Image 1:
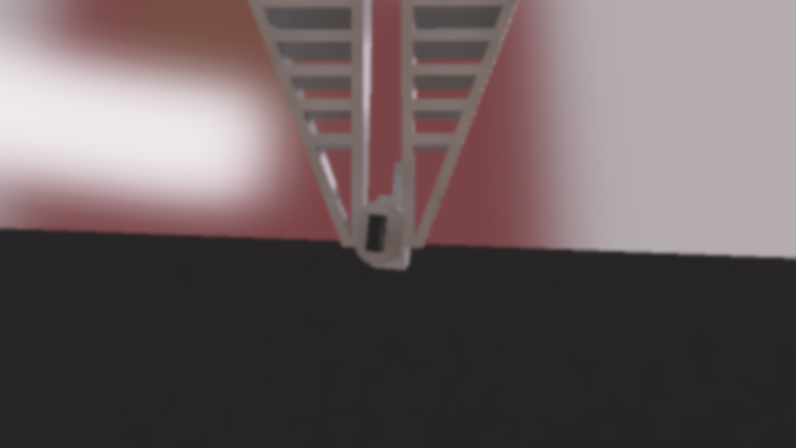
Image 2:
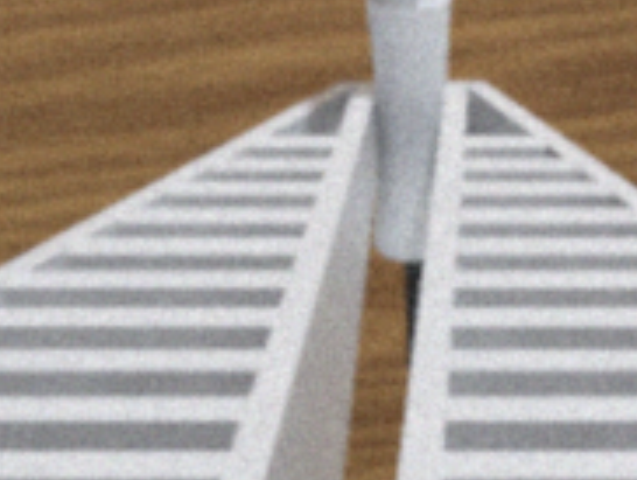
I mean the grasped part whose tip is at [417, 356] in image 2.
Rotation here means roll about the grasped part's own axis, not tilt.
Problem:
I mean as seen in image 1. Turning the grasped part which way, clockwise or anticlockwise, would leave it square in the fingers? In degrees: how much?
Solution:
5° anticlockwise
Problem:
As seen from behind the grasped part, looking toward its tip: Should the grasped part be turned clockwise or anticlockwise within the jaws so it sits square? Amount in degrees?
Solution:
5° clockwise
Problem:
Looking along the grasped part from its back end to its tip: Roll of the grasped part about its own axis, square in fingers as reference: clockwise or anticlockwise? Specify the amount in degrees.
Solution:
5° anticlockwise
